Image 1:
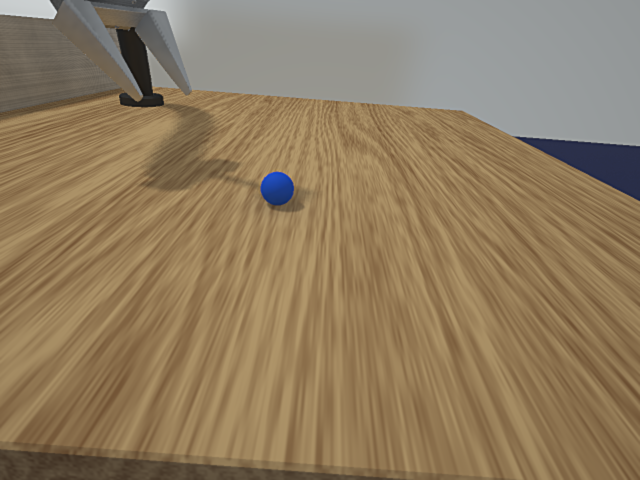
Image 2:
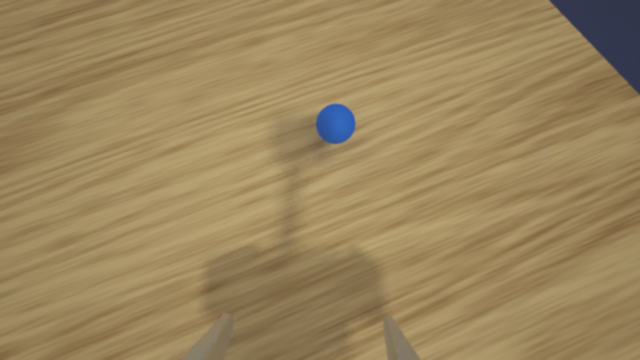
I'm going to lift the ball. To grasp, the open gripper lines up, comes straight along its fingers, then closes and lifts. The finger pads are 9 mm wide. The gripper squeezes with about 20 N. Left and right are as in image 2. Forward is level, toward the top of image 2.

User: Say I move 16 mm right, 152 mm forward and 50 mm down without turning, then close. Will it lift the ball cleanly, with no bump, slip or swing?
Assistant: No

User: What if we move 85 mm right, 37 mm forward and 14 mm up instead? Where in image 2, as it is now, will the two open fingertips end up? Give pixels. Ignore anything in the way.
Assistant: (419, 232) and (575, 233)

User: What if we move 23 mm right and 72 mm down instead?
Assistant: (298, 312) and (400, 314)
